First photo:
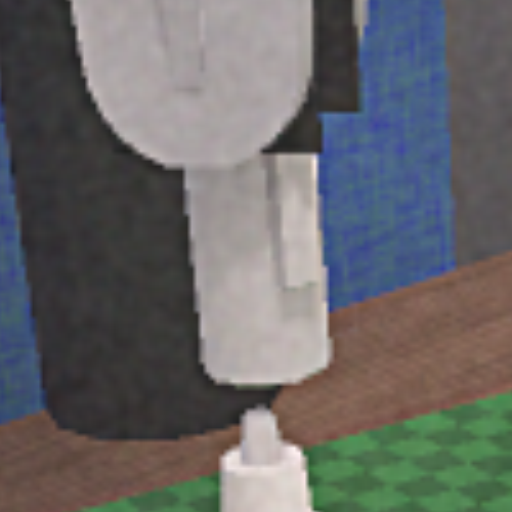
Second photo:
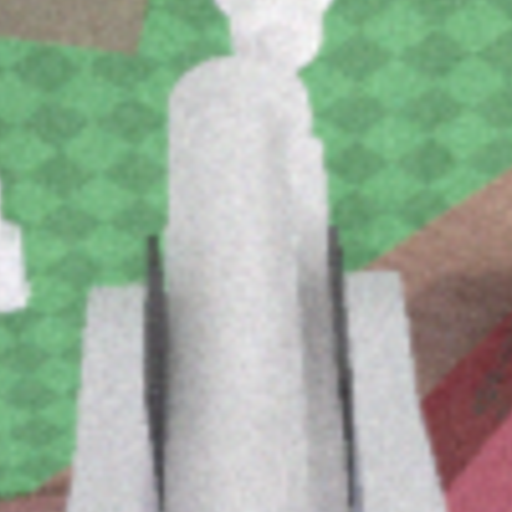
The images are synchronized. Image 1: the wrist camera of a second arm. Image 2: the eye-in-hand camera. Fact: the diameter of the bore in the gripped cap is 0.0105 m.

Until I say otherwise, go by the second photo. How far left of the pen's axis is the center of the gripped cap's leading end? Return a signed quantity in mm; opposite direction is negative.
4.0
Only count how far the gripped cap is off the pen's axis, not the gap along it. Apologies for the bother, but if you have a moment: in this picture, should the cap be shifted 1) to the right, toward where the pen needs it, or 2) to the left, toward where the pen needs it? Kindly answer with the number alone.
1
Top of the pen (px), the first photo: [258, 413]
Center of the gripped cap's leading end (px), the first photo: [267, 364]
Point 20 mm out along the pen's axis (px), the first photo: [241, 232]
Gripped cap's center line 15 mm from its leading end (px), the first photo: [255, 229]
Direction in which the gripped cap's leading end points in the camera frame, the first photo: [0.07, 0.86, 0.51]
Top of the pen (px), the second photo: [277, 75]
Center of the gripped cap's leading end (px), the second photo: [239, 104]
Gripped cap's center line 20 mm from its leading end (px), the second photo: [243, 259]
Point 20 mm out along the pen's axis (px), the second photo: [285, 224]
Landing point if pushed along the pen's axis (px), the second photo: [238, 76]
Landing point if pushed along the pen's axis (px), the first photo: [270, 399]
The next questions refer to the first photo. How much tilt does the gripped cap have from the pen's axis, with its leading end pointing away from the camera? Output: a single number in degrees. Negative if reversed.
0
